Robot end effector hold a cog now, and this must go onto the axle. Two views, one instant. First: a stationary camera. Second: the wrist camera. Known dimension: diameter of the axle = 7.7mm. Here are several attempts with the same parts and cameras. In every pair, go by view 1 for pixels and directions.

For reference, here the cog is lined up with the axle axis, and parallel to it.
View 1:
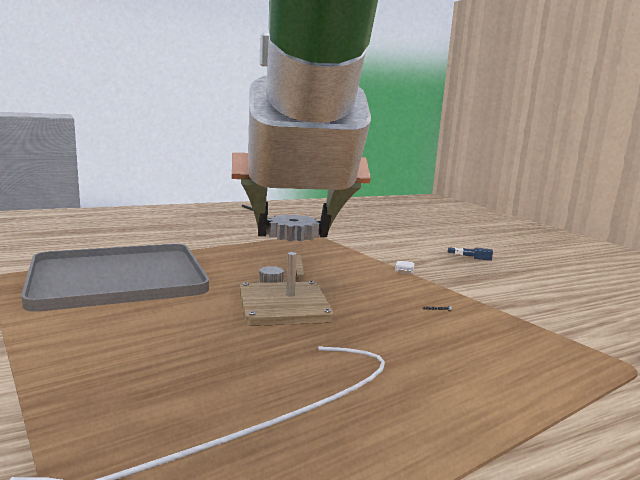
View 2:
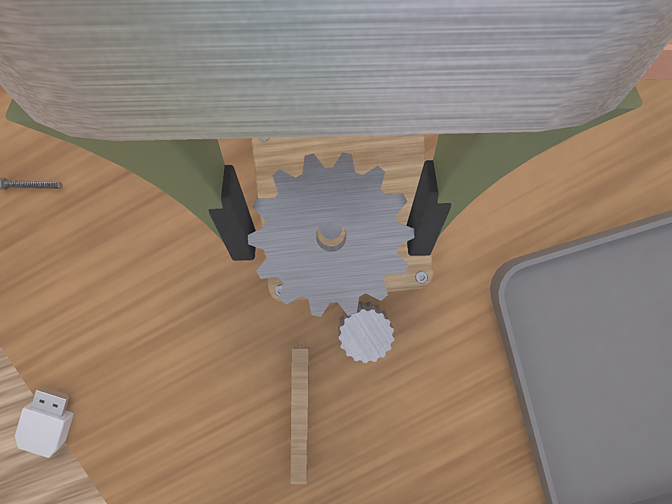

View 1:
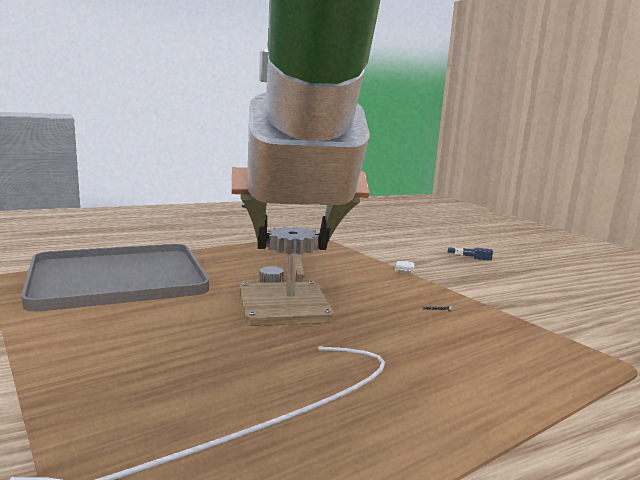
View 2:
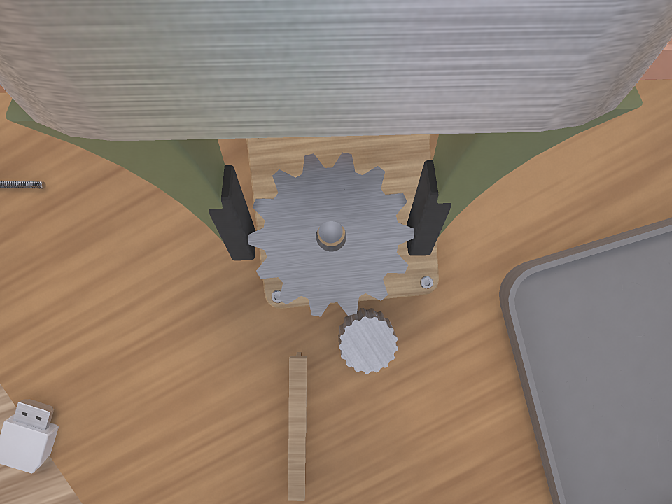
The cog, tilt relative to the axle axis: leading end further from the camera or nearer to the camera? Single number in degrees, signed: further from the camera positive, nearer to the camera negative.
0
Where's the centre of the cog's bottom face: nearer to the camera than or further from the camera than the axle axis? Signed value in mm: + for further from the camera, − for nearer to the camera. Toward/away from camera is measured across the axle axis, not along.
-0.1
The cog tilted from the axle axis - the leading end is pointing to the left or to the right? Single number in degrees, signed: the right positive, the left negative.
0
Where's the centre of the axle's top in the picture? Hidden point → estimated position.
(292, 253)
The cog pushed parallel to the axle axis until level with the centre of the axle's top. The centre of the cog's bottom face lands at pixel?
(292, 253)

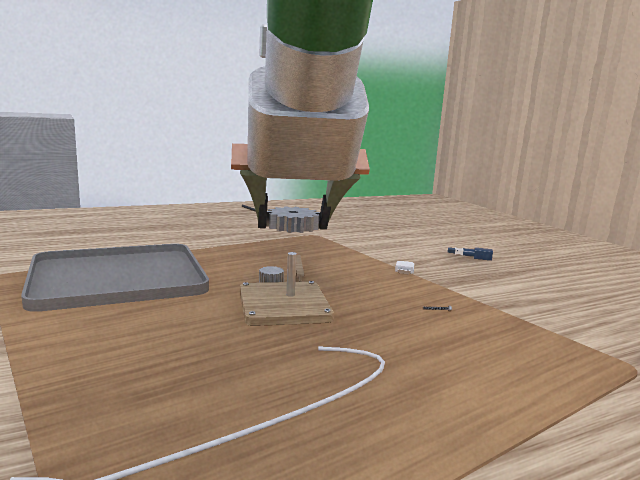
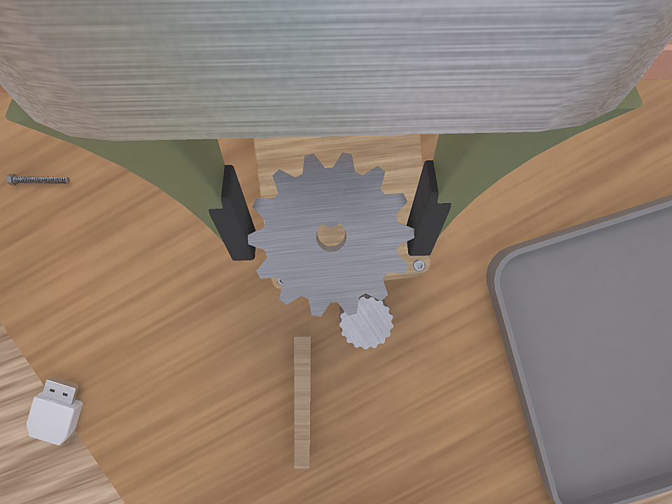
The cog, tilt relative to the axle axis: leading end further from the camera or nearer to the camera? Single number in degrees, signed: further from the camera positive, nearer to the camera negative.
0
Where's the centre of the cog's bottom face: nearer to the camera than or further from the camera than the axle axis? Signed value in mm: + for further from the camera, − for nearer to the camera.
3.7
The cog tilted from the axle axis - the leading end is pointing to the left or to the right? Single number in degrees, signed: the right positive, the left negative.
0
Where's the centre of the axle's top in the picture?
(292, 253)
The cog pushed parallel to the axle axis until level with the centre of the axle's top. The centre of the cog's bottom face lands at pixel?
(291, 252)

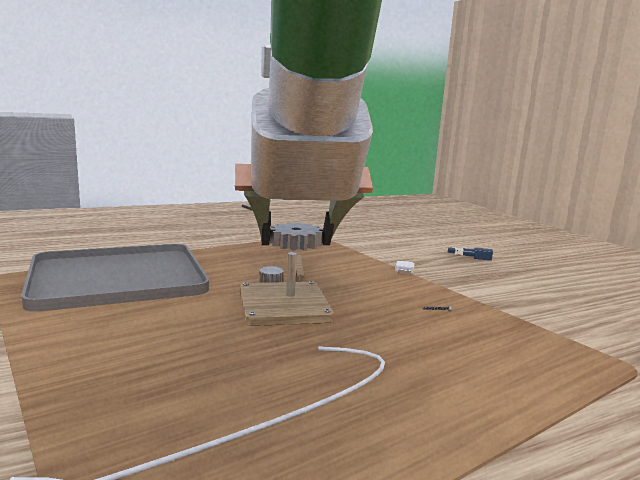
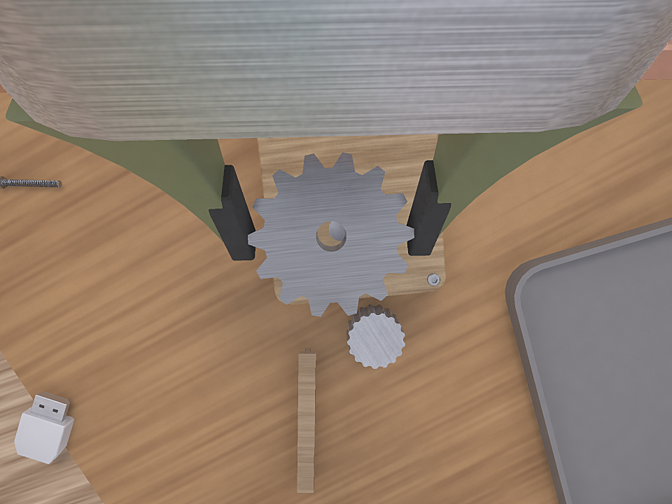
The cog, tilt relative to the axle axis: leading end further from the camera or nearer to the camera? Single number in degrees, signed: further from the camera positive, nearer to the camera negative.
0
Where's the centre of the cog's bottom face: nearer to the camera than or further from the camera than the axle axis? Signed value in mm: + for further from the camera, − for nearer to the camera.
0.4
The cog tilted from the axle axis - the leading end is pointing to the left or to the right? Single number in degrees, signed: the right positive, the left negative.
1
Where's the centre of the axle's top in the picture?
(292, 253)
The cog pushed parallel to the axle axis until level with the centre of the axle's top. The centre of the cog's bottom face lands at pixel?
(295, 253)
